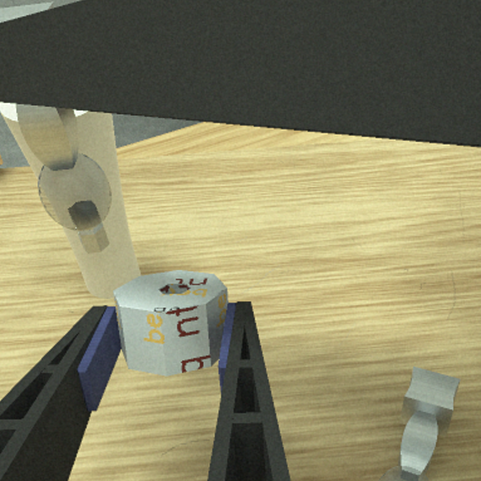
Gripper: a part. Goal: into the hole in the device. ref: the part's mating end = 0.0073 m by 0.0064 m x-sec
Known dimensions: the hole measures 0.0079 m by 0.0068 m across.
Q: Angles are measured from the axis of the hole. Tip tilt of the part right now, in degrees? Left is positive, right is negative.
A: -9°
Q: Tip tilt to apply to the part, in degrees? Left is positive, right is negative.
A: +9°
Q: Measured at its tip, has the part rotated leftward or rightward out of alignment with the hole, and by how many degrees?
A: Rightward, 9°
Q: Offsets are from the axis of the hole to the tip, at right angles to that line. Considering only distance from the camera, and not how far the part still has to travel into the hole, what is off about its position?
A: It is too far from the camera
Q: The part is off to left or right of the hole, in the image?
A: Left
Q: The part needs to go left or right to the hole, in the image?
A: Right
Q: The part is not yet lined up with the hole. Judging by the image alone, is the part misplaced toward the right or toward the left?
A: Toward the left
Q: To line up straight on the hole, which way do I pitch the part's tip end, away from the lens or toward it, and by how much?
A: Toward the lens, 19°
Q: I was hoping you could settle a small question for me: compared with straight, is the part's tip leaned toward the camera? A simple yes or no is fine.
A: No
